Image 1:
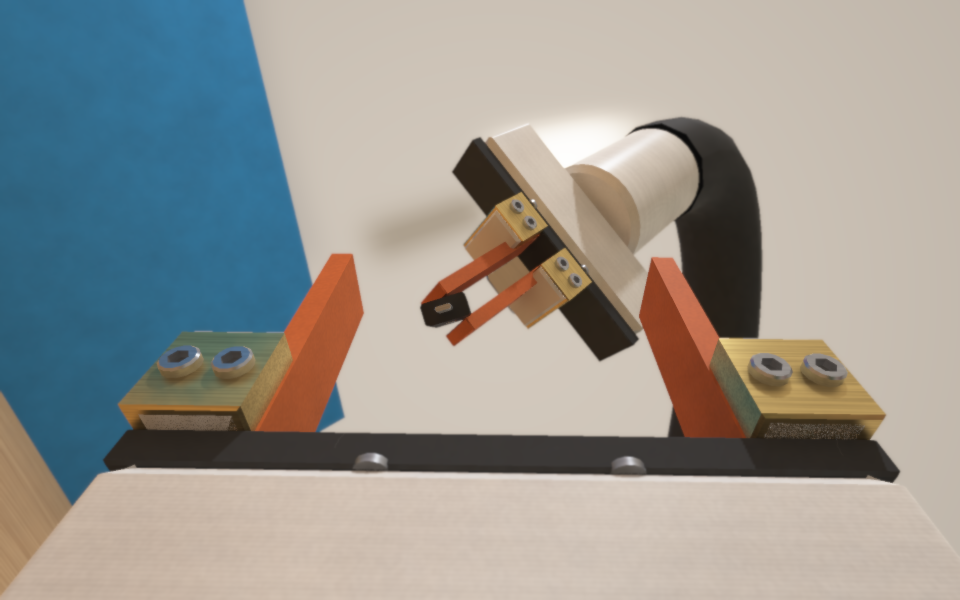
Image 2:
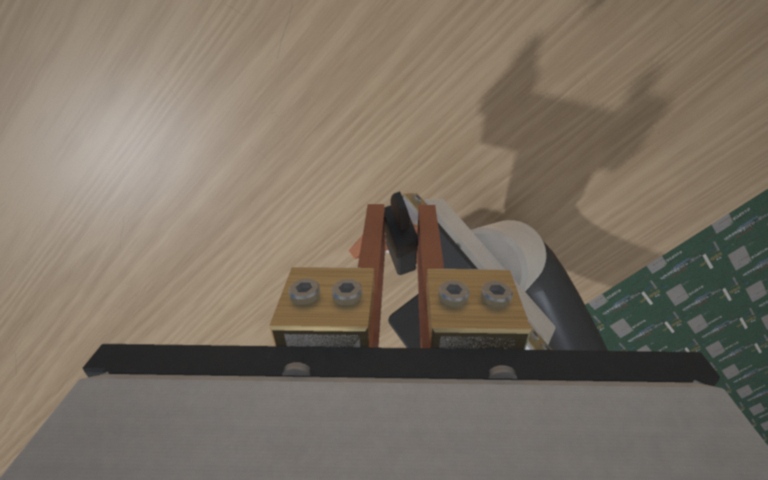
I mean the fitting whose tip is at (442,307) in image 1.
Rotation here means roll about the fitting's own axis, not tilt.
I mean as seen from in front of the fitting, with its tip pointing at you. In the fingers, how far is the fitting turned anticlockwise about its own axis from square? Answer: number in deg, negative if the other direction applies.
-20
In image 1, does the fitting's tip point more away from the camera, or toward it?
toward
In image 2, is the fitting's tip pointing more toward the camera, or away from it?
away
